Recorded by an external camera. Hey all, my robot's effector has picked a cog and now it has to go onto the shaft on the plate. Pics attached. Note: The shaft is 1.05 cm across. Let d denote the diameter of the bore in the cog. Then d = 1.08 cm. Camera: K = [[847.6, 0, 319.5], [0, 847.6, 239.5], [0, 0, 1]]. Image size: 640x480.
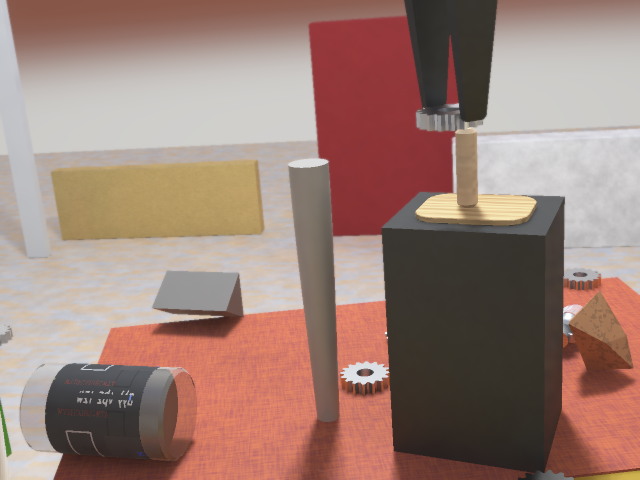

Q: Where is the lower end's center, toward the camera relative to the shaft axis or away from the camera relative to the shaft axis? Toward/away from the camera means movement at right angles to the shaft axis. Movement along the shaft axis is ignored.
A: Toward

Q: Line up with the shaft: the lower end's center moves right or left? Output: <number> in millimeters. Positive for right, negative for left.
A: 7

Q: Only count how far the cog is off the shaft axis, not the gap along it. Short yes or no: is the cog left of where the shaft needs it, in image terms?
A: Yes

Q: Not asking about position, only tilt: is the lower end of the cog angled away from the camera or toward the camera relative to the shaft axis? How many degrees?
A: Away, 0.4°

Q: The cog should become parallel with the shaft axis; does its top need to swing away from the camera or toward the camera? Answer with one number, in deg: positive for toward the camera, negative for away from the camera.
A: -0.4

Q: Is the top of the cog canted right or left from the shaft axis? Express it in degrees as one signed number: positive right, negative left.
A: -0.6

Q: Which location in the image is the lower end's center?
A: (449, 124)

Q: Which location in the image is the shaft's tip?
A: (465, 127)

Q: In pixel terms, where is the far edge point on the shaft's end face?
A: (465, 126)

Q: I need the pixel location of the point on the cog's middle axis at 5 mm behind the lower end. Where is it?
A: (449, 114)

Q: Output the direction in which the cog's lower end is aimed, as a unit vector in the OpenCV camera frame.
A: [0.09, 0.95, 0.31]

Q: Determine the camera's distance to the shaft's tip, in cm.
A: 42.3 cm

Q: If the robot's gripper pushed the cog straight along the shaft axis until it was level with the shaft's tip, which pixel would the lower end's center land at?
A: (450, 135)

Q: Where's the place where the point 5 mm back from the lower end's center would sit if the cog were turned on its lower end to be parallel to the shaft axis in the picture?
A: (449, 114)

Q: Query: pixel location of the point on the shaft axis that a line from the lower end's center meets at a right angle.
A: (465, 117)
